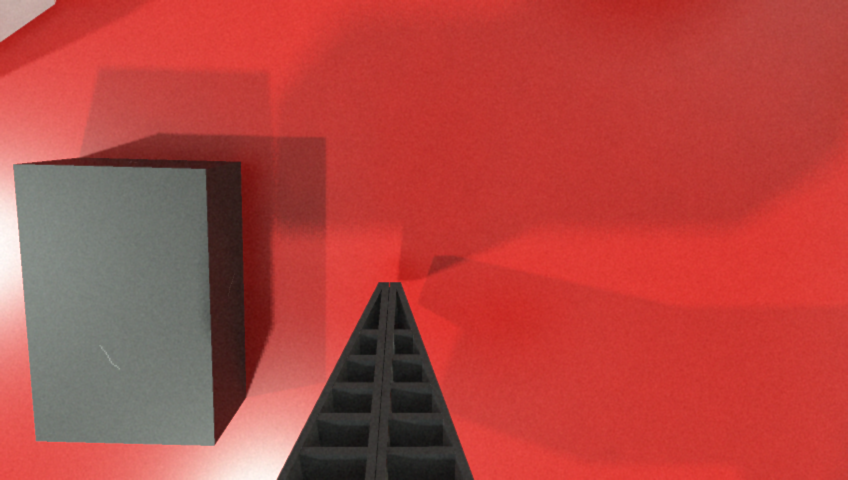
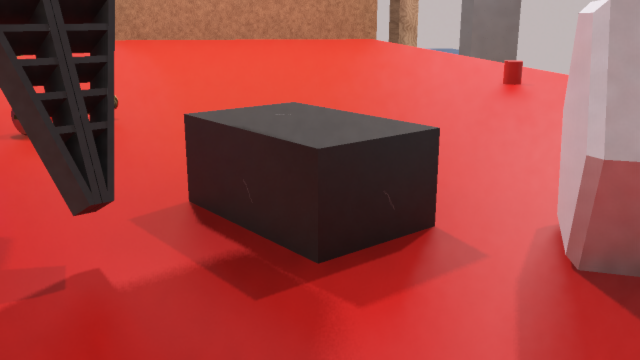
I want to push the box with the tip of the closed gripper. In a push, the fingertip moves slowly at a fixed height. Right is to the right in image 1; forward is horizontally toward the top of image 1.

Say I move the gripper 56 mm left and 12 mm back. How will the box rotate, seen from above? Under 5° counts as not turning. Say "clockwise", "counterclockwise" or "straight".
clockwise

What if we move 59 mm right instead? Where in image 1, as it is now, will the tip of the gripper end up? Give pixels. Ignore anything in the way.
[615, 303]

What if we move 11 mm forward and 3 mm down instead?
[390, 258]

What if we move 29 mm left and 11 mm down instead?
[289, 292]

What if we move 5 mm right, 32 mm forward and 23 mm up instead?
[406, 188]
